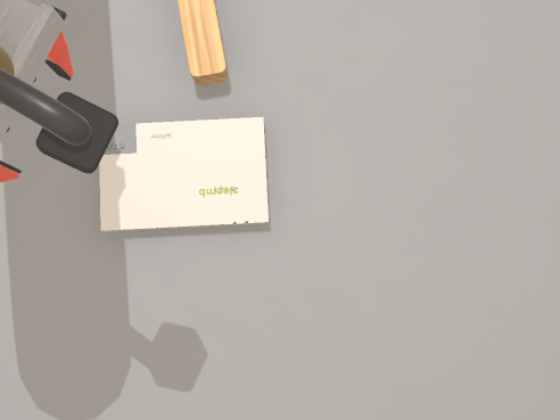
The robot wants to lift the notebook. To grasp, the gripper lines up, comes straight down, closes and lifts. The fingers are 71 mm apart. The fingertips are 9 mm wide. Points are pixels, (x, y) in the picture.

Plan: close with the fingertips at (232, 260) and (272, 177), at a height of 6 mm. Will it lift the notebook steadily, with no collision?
No.
